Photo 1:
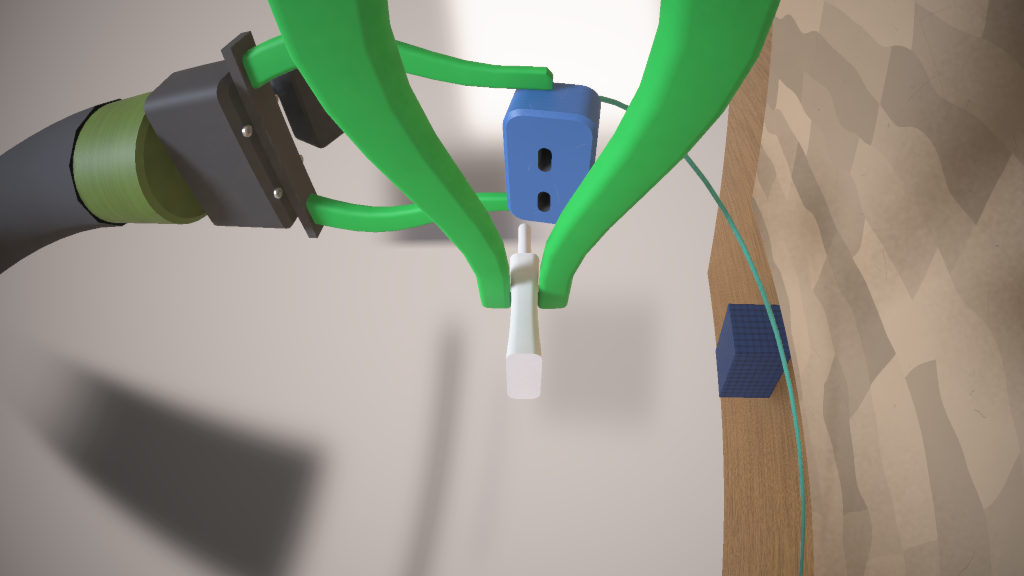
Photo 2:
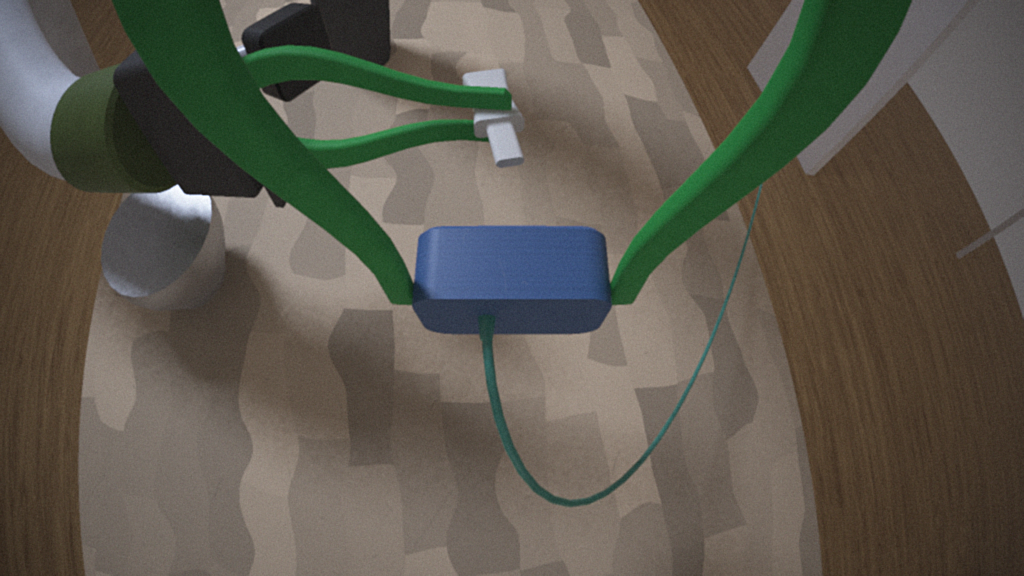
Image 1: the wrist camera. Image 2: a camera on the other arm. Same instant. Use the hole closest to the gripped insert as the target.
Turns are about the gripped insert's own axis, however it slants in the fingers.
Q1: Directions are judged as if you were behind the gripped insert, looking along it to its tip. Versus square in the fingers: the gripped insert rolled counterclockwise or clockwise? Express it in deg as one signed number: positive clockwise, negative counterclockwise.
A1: 0
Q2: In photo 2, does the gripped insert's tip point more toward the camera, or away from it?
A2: toward
